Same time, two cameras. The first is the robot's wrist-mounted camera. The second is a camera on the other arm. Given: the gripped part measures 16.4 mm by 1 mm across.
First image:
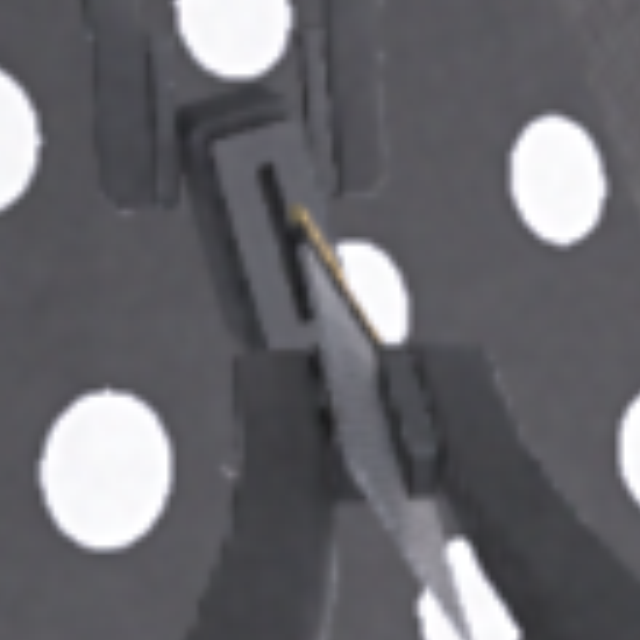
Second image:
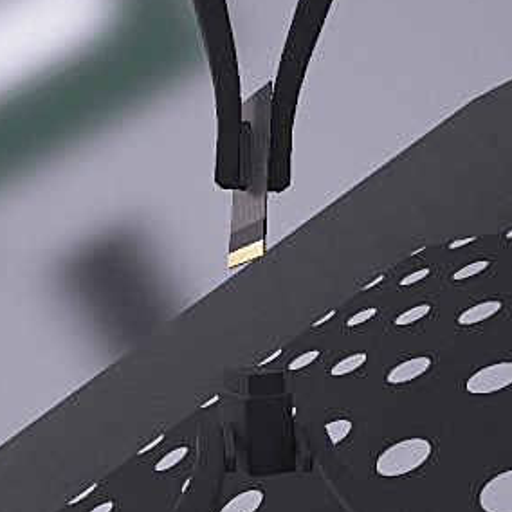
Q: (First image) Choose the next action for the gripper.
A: Tilt the gripped part's rear end 7° right and 11° up in the image, pivoting on its tip. Turn it 16° clockwise, as seen from its rear end. Shift the gripped part 1 mm right and 2 mm down in the image. Then push it straight in.
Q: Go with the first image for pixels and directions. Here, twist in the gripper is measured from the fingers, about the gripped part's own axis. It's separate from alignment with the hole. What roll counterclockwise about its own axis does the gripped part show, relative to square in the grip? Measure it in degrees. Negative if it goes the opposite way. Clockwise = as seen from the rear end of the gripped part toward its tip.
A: 30
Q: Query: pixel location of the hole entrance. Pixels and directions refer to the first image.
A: (285, 243)
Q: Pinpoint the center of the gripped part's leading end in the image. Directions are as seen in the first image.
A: (339, 278)
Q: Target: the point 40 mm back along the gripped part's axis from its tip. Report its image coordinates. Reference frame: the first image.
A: (394, 489)
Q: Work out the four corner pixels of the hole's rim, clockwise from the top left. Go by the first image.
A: (256, 168), (271, 164), (315, 318), (300, 323)
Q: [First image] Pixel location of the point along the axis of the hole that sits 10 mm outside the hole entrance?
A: (304, 260)
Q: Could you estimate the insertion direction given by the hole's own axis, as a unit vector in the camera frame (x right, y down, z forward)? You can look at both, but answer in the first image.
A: [-0.12, -0.01, 0.99]
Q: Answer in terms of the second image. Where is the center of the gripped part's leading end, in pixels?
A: (245, 262)
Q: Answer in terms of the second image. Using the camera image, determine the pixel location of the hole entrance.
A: (250, 370)
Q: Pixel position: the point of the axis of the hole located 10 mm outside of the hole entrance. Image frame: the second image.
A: (248, 332)
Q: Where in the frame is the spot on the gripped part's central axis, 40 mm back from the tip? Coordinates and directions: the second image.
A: (252, 125)
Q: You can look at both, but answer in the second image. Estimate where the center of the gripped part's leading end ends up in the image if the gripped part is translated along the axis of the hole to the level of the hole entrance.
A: (252, 370)
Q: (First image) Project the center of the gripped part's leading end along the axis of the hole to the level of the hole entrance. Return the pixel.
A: (280, 228)
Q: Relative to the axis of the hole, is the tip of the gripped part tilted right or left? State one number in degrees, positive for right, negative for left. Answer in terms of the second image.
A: -6
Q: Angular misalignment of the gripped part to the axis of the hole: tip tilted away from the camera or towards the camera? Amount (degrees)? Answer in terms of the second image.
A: Towards, 11°
